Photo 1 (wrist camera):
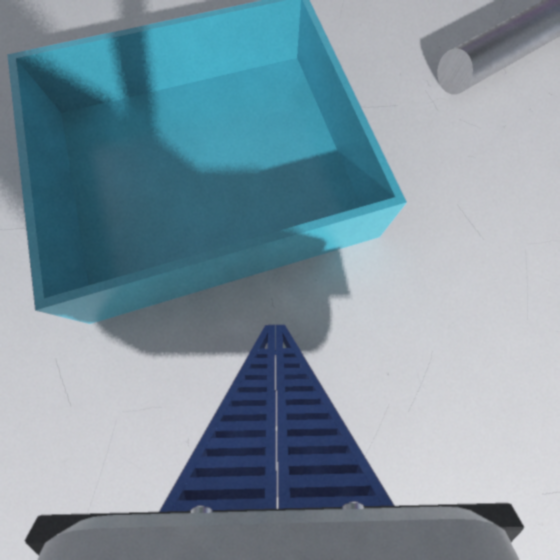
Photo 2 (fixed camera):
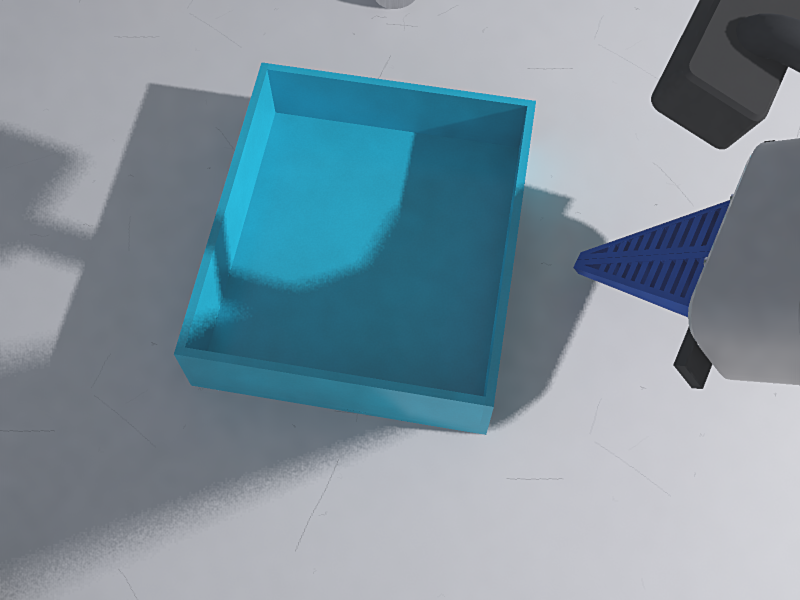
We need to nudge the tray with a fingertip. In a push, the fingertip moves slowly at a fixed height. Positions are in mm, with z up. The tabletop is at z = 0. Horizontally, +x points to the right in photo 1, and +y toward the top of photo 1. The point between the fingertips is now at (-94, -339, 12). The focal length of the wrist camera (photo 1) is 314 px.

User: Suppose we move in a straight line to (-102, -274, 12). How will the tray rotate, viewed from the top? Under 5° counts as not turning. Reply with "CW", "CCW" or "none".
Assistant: CCW

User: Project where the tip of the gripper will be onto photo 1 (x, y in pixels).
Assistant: (261, 209)

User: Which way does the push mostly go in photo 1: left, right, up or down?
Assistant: up

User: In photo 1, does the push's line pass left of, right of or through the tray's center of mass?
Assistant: Right of it

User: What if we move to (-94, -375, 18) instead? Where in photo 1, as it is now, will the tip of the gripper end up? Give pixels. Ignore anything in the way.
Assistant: (274, 409)
